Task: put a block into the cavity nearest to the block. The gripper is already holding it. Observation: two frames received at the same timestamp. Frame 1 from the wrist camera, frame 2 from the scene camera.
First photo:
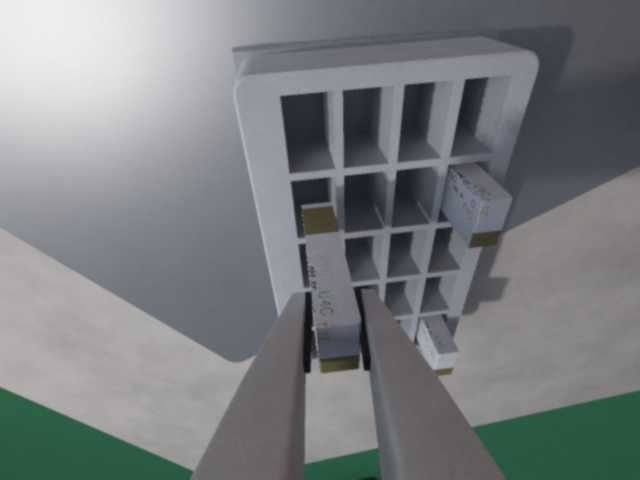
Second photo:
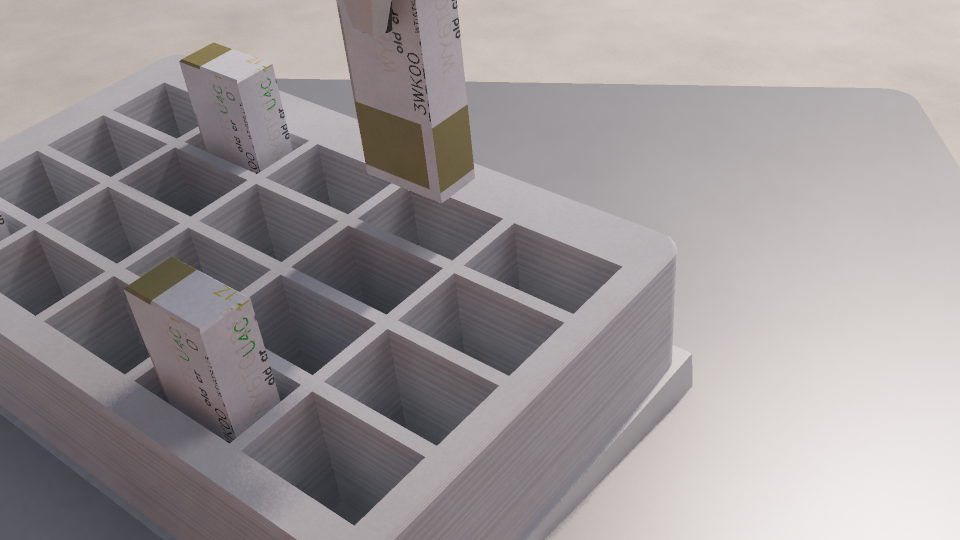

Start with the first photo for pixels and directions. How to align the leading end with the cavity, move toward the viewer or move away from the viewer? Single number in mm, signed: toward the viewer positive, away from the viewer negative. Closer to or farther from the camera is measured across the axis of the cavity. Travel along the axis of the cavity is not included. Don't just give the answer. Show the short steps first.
The first photo: leading end at (318, 226), cavity at (315, 209)
The second photo: leading end at (420, 177), cavity at (429, 218)
Let g be the gap along the axis, d the offset away from the first photo's camera, and s the offset to the right in the first photo
s ≈ -0.1 mm
In the first photo it looks 6.7 mm out along the axis: 0.55 g + 0.83 d = 6.7
In the second photo it looks 9.0 mm out along the axis: 0.81 g + 0.38 d - 0.44 s = 9.0
Solving: g = 10.5 mm, d = 1.1 mm
Final answer: 1.1

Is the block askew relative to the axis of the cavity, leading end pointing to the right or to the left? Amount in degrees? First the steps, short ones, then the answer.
Leading end at (318, 226)
50 mm back along its center line: (336, 334)
If it were straight, that would be at (338, 334)
The difference has a component of 1.2 px to the left
At about 3.68 px/mm, that's 1.2 / 3.68 = 0.3 mm
Its back end leans asin(0.3 / 50) = 0° that way
Final answer: 0 deg

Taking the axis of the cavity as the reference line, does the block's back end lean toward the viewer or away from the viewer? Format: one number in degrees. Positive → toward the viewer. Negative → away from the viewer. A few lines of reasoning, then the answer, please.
If it were straight, the block would be seen about 36° from end-on
It's seen about 37° from end-on
Its back end leans 37 - 36 = 1° away from the viewer, so its leading end points toward the viewer
Final answer: -1
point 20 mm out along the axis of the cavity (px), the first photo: (321, 239)
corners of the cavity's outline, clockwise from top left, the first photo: (290, 181), (336, 176), (337, 234), (297, 238)
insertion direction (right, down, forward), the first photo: [-0.11, -0.62, 0.78]
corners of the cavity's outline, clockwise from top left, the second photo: (357, 218), (409, 180), (503, 218), (452, 260)
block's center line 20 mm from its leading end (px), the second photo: (409, 96)
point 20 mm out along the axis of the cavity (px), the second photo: (418, 142)
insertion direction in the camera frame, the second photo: [0.08, 0.77, 0.63]
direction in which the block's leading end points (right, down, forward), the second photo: [0.08, 0.77, 0.63]
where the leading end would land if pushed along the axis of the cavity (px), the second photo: (426, 217)
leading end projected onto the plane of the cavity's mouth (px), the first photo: (315, 211)
